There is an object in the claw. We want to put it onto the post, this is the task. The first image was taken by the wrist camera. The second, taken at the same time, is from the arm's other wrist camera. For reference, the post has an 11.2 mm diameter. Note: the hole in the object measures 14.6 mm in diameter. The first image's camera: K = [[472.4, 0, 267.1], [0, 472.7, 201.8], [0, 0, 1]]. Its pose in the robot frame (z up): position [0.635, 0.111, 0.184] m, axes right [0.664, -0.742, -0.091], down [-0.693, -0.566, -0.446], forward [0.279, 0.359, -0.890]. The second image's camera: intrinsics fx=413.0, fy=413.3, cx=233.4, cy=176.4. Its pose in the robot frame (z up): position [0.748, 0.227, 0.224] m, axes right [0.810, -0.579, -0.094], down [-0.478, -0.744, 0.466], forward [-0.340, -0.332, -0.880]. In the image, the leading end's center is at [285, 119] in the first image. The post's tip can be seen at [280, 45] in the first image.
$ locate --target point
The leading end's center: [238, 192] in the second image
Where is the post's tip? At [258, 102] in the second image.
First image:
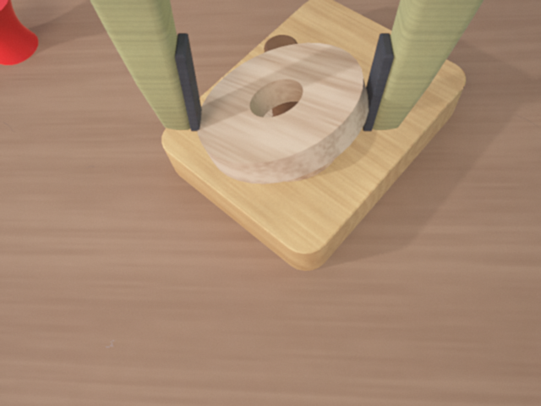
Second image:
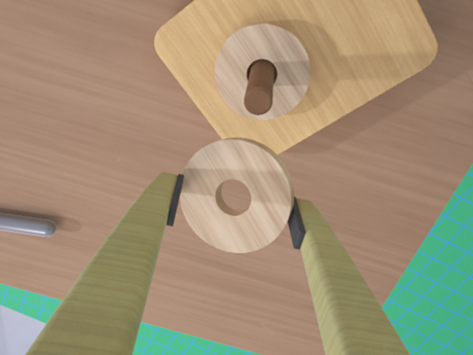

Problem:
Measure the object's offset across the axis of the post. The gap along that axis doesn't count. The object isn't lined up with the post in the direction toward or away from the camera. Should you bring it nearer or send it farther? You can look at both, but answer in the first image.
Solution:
Farther

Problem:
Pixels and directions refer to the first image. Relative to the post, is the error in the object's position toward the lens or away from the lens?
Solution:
Toward the lens

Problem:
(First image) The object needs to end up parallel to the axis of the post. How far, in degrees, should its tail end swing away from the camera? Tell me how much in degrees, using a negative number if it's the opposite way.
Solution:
-14

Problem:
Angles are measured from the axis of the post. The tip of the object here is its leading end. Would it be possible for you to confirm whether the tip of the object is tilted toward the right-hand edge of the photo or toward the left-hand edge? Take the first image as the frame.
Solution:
It is tilted toward the right-hand edge.

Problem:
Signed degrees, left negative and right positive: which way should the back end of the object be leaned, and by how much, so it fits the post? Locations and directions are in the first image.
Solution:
+14°
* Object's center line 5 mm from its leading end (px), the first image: [279, 105]
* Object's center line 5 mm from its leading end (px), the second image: [235, 195]
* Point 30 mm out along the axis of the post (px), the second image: [254, 131]
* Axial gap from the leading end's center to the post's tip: 8.7 mm
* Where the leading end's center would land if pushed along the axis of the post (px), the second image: [240, 182]
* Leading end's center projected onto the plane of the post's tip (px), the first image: [287, 138]
